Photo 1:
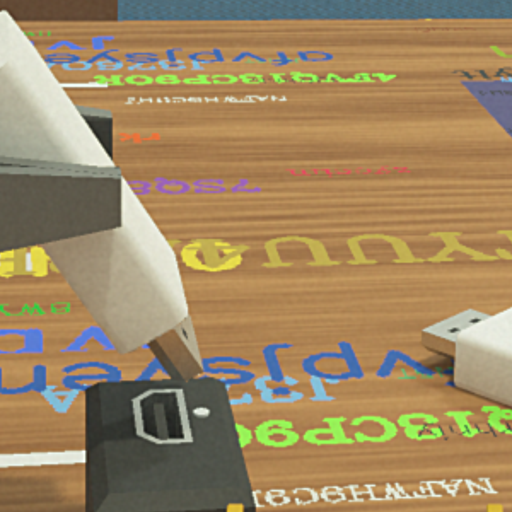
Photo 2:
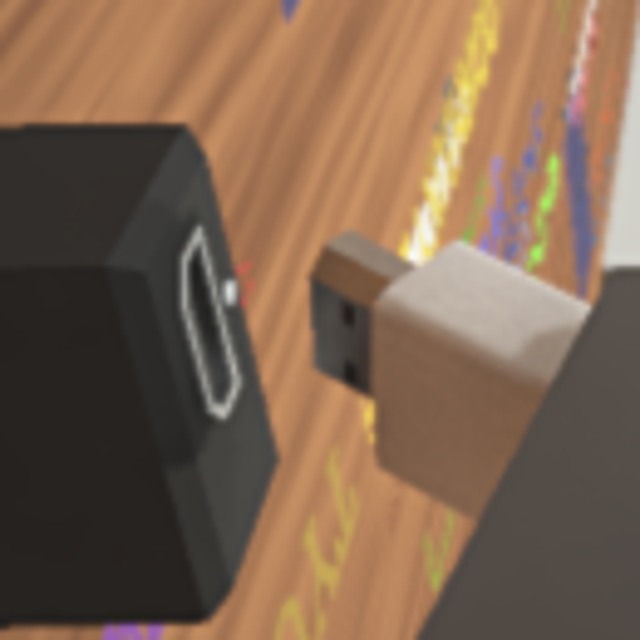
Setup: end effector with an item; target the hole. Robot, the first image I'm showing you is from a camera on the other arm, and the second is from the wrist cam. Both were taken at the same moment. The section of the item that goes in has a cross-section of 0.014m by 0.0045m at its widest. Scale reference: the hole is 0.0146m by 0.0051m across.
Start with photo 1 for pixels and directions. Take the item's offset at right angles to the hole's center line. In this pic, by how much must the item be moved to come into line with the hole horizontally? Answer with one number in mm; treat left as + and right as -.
+2.9 mm

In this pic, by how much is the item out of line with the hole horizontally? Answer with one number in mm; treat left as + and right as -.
-2.9 mm

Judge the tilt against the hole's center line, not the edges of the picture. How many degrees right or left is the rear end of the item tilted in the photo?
30.3° left.

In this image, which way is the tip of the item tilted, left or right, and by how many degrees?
Right, 30.3 degrees

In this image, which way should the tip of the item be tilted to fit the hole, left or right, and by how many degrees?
Left, 30.3 degrees

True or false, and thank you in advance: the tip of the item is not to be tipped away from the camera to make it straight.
True

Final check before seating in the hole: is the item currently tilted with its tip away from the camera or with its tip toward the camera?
It is tilted with its tip 11.7° away from the camera.

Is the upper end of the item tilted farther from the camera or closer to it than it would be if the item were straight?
closer
